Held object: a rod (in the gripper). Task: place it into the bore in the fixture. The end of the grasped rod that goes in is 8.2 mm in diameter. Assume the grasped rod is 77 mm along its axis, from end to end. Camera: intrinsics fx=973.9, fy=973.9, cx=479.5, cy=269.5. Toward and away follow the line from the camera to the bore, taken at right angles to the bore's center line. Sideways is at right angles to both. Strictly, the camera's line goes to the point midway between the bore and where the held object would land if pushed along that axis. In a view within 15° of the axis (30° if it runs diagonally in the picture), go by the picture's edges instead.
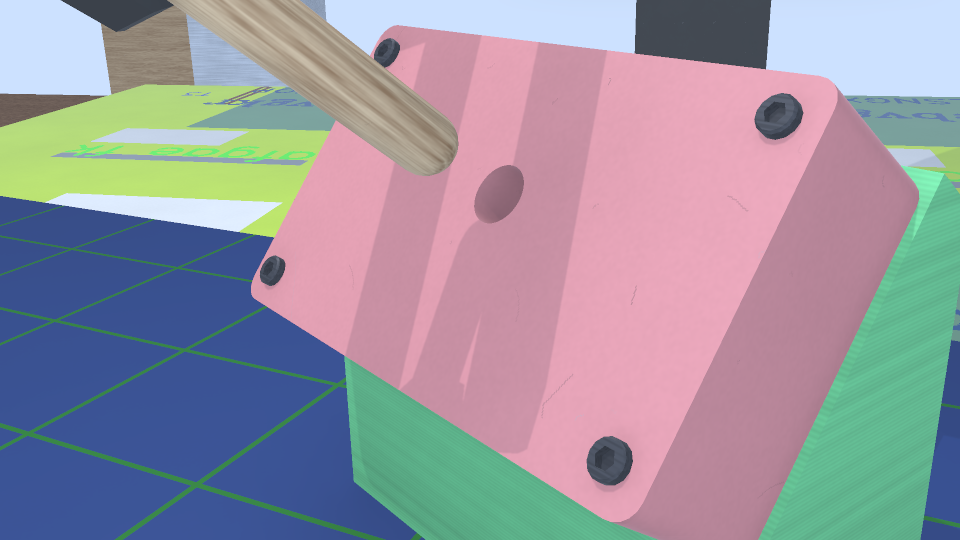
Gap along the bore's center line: 0.0103 m
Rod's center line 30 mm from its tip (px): [262, 20]
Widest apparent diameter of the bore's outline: 64 px
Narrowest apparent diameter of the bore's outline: 41 px
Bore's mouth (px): [498, 194]
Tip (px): [446, 158]
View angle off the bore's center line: 50 degrees

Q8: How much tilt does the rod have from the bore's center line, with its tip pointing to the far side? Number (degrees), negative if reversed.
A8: 0

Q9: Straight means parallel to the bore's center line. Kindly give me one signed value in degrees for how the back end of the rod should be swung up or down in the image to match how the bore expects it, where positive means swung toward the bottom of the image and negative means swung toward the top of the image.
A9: +2°

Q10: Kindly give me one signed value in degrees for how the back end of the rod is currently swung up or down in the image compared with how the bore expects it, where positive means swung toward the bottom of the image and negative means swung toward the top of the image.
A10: -2°
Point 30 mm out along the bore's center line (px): [329, 79]
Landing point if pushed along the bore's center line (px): [498, 193]
